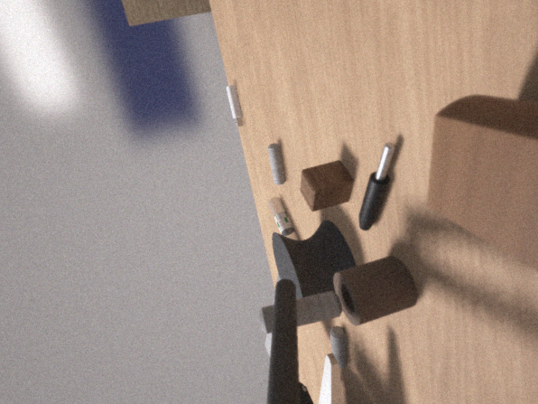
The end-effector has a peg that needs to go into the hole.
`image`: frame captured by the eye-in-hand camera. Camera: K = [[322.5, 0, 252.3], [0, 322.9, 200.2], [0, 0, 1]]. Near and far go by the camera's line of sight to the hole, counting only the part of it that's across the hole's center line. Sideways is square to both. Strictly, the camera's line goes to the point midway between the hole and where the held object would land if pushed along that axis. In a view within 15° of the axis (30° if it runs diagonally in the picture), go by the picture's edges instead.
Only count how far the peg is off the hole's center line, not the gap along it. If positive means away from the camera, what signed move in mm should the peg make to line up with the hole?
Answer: -2.5 mm
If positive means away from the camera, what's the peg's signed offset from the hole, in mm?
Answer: +2.5 mm
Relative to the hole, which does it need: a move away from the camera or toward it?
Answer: toward
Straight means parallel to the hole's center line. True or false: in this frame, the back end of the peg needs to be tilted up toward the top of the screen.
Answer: False
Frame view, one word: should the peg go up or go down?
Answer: up
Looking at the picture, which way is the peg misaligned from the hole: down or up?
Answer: Down
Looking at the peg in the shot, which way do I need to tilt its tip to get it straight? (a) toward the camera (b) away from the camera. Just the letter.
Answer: b
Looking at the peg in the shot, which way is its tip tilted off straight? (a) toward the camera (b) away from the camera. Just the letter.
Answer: a
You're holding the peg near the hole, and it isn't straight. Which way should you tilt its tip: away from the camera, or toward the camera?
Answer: away
